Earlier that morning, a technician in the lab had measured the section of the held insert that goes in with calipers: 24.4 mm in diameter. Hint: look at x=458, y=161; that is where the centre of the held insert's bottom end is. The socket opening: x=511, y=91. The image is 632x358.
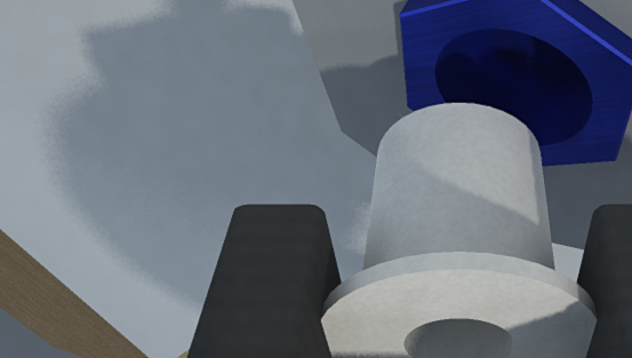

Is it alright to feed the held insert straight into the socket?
Not yet. Tilt the held insert's back end 17° to the left and 8° away from the viewer, pivoting on its leading end. Shift the held insert 3.5 mm to the right and 6.8 mm toward the viewer. Then push it straight in.
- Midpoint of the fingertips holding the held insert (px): x=458, y=265
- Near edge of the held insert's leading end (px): x=476, y=104
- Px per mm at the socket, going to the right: 6.6
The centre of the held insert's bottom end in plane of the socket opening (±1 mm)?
No
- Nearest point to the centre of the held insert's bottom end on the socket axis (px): x=491, y=144
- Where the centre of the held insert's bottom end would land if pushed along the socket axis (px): x=480, y=110
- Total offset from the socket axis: 7.7 mm
